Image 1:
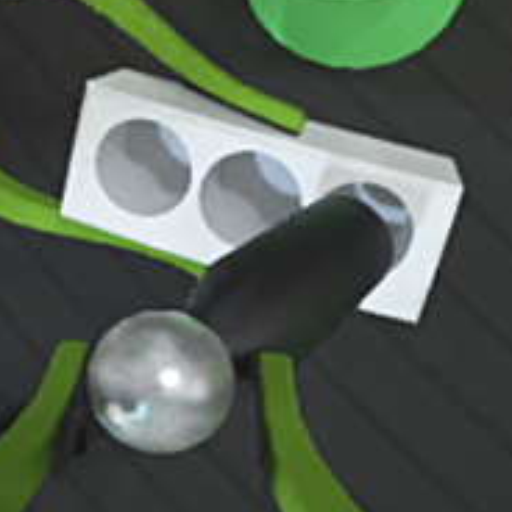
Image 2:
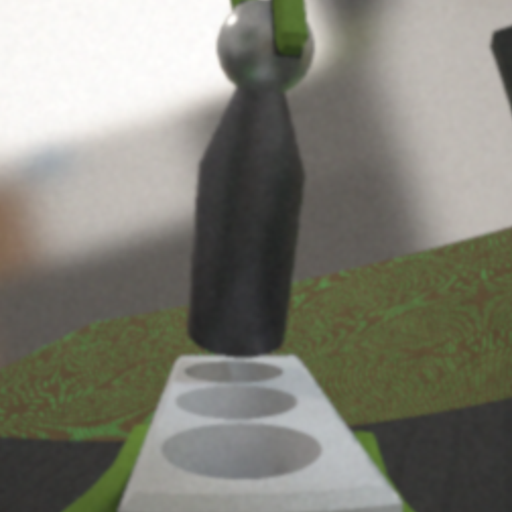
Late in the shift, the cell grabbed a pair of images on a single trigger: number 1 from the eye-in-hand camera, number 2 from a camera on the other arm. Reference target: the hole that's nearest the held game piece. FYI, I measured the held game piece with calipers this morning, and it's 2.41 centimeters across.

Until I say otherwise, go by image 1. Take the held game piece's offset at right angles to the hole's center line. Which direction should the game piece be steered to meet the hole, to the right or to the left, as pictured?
It should be steered to the right.
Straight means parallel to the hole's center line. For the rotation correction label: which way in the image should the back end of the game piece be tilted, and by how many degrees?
Right, 19°
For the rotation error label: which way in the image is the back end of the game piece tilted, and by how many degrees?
Left, 19°
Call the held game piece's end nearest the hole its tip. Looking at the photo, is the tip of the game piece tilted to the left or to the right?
To the right.
